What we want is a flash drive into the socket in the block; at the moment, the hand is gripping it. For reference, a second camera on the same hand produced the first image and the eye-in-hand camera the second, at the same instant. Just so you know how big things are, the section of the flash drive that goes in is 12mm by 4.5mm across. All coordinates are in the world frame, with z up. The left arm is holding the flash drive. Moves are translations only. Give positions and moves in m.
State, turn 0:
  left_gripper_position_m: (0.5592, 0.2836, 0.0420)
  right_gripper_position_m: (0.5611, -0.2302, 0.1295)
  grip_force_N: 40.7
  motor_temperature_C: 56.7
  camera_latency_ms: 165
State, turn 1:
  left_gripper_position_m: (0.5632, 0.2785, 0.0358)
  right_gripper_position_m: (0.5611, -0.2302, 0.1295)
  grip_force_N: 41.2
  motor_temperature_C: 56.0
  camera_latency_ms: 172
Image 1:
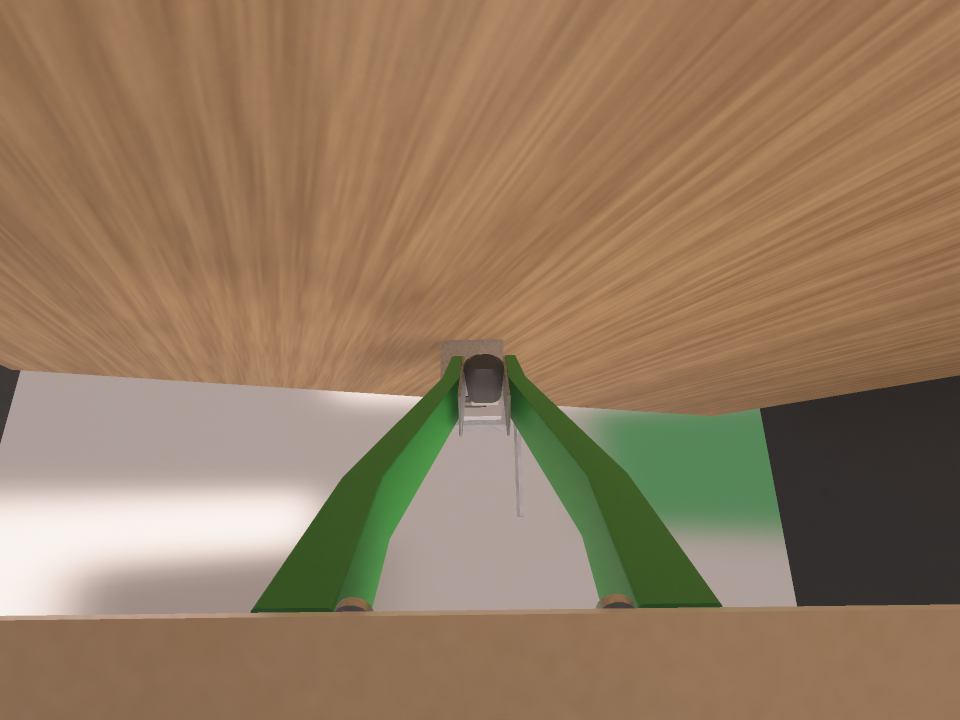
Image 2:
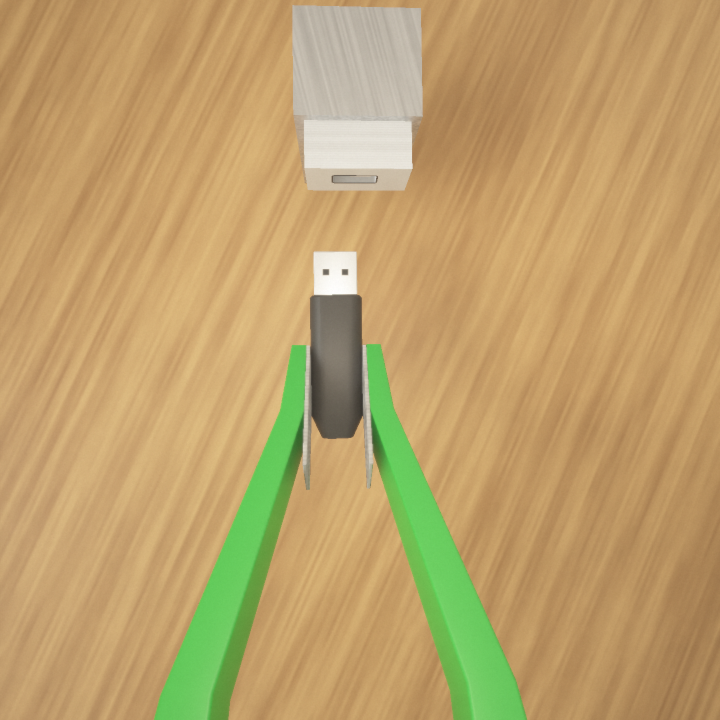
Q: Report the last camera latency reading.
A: 172 ms

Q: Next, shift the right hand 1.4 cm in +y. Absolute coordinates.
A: (0.5611, -0.2162, 0.1295)
